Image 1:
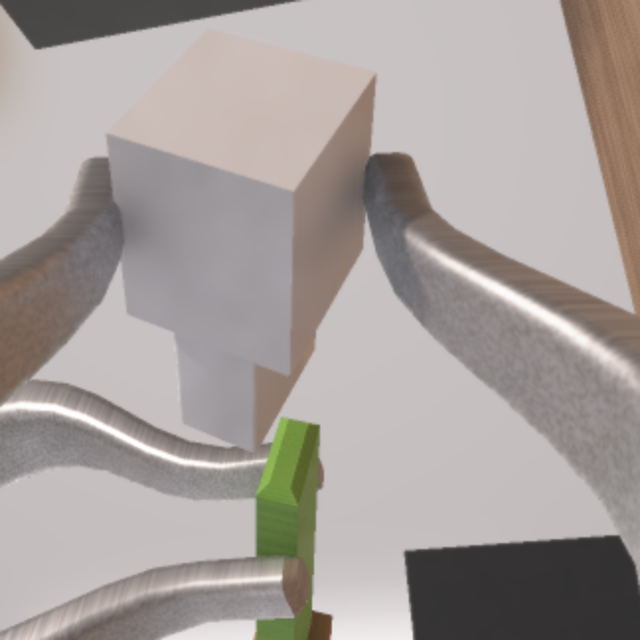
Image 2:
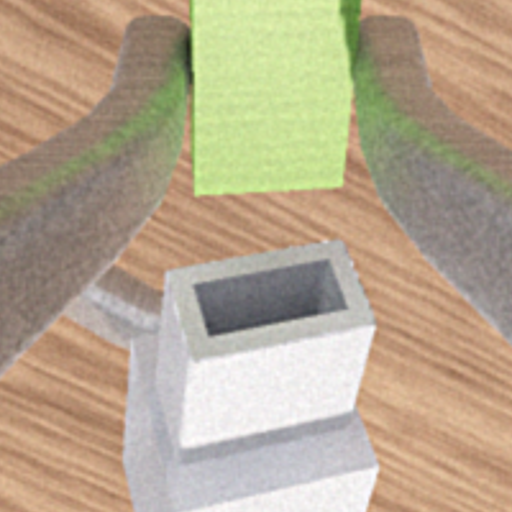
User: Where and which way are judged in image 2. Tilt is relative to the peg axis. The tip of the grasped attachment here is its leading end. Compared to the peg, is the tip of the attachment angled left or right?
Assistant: Right.

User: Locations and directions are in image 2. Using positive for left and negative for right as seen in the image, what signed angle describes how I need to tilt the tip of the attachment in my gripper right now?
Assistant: 4°

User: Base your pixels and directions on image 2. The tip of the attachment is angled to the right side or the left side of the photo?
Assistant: It is angled to the right side.

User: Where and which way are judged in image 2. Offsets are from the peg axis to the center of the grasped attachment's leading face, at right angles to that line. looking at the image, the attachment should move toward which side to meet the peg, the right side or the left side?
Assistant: the left side

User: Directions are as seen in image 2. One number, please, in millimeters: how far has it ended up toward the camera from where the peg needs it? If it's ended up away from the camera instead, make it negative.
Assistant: +6.8 mm
